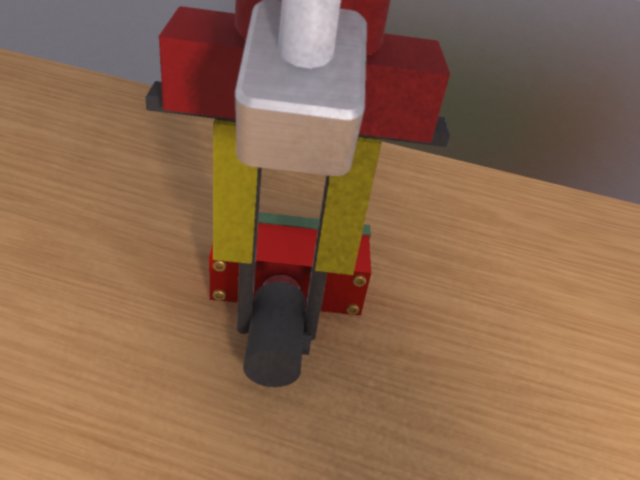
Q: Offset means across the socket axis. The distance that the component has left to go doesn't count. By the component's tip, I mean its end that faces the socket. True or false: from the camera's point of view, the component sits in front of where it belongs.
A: True

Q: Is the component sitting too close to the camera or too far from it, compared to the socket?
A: Too close

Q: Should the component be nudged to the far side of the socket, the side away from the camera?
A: Yes
